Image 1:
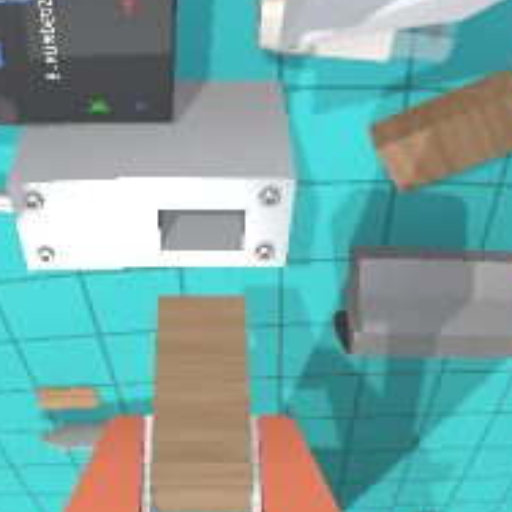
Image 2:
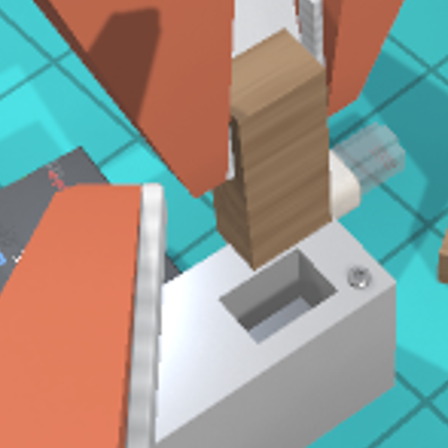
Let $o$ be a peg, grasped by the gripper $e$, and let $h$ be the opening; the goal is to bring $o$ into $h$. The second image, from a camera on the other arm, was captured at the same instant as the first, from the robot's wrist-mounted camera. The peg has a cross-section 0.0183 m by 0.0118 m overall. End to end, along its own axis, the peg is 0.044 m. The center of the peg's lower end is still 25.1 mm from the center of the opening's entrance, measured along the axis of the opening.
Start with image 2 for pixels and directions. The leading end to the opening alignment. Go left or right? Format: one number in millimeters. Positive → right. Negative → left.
0

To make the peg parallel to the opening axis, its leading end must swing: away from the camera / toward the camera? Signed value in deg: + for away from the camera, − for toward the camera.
0
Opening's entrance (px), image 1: (201, 230)
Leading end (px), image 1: (201, 313)
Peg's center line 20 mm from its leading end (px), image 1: (201, 390)
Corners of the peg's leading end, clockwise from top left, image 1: (157, 296), (245, 296), (242, 330), (160, 330)
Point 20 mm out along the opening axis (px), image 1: (201, 293)
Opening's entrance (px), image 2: (278, 295)
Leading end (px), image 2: (274, 226)
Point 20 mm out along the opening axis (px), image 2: (273, 238)
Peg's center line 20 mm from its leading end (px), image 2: (269, 162)
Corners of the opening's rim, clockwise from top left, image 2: (217, 298), (297, 247), (338, 291), (257, 344)
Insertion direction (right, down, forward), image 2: [0.02, 0.54, 0.84]
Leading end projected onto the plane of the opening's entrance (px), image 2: (280, 298)
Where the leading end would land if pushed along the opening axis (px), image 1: (201, 233)
